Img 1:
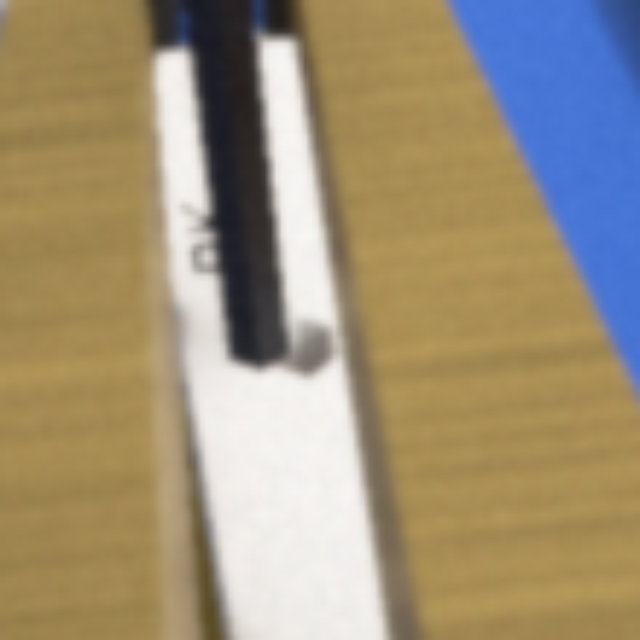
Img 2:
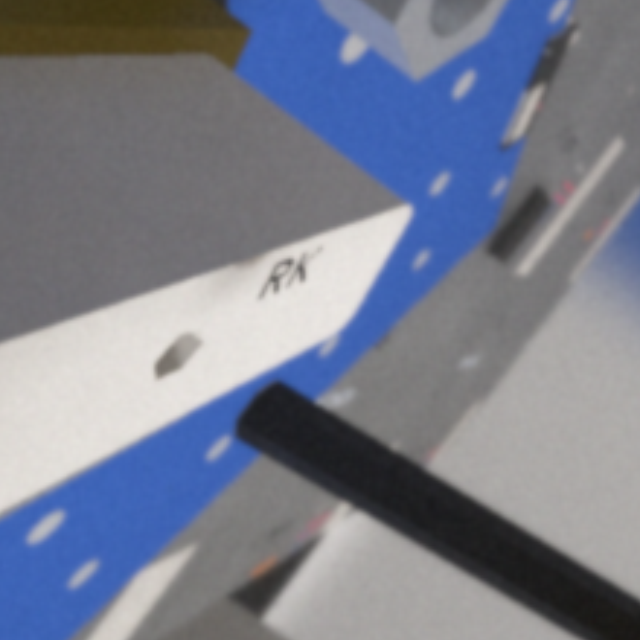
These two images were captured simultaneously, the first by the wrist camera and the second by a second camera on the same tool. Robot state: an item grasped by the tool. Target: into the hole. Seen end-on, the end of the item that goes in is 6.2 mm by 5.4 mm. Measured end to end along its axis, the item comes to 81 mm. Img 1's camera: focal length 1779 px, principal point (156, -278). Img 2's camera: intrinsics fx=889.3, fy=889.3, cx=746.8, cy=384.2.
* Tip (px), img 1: (258, 345)
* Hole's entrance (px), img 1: (303, 346)
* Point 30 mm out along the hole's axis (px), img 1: (291, 132)
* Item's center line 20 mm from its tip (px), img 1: (238, 177)
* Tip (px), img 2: (252, 406)
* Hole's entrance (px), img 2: (179, 352)
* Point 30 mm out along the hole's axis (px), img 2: (440, 536)
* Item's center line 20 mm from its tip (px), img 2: (449, 523)
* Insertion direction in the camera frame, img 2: [-0.79, -0.60, -0.11]
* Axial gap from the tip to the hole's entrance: 10 mm
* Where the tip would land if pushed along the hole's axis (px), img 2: (151, 334)
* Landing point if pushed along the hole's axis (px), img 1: (263, 412)

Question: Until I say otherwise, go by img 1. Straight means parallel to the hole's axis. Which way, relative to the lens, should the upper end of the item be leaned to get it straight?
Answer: Toward the lens

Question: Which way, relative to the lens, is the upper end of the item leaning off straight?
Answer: Away from the lens

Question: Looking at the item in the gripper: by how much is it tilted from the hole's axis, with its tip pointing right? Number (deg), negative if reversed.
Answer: 1

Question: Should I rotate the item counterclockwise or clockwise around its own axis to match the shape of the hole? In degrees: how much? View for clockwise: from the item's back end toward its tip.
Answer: 5° counterclockwise

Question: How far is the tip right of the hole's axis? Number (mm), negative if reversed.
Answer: -4

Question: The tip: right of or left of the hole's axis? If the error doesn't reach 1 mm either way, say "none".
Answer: Left

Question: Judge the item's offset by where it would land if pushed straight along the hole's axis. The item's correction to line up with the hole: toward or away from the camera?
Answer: Away
